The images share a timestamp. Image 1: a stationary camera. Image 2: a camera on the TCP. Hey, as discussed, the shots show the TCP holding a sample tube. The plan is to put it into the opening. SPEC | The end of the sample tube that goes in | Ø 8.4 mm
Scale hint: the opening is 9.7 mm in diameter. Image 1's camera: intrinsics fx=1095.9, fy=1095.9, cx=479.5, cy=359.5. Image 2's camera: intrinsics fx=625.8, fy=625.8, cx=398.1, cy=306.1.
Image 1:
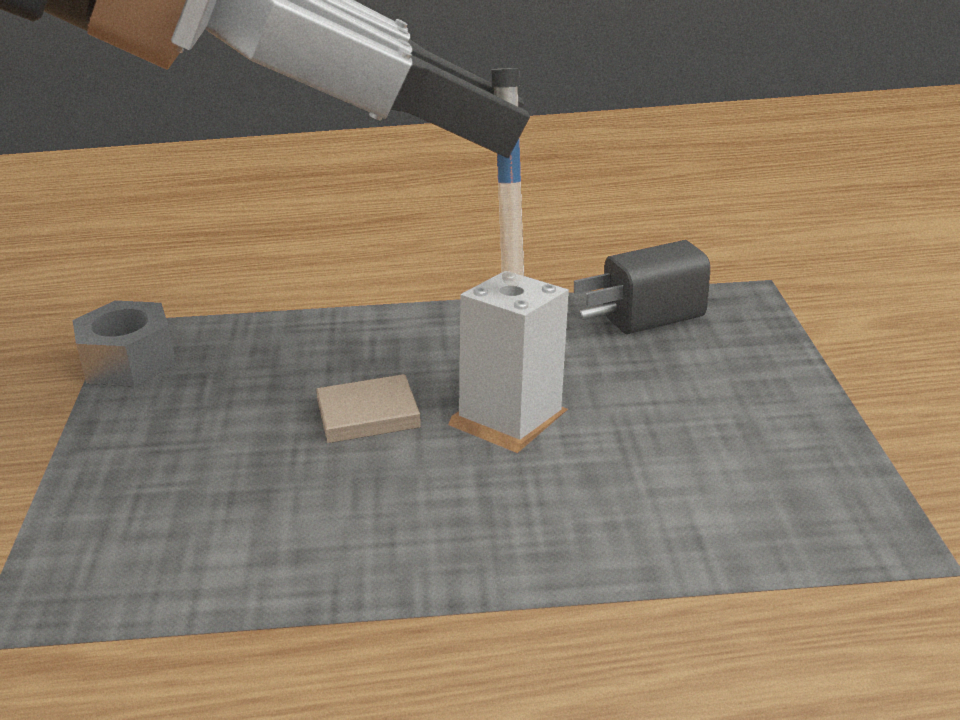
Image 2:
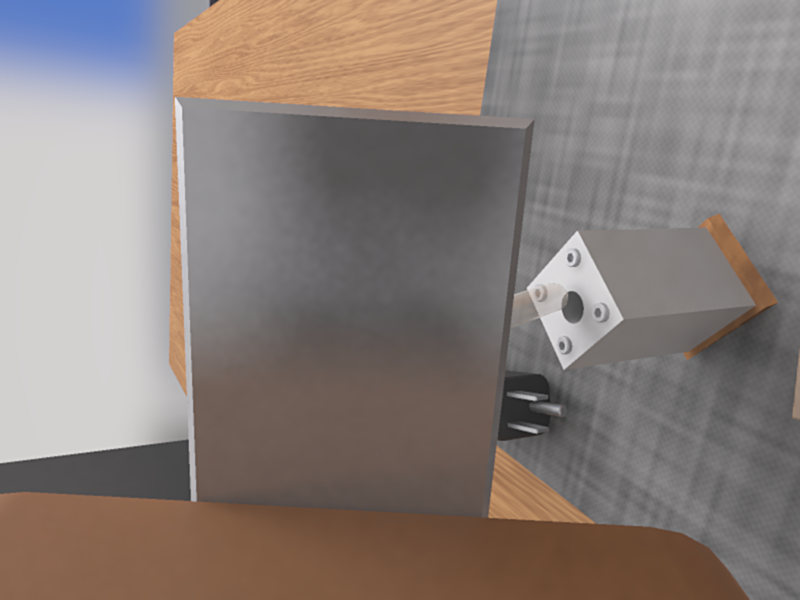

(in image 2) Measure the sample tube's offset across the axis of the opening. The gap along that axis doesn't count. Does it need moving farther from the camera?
Yes.
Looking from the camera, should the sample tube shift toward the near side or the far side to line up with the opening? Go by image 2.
Far side
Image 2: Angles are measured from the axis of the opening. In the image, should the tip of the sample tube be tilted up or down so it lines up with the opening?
down
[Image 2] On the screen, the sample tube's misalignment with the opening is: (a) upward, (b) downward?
(a) upward
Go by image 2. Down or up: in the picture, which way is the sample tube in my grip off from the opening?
up
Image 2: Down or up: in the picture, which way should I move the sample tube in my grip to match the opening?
down
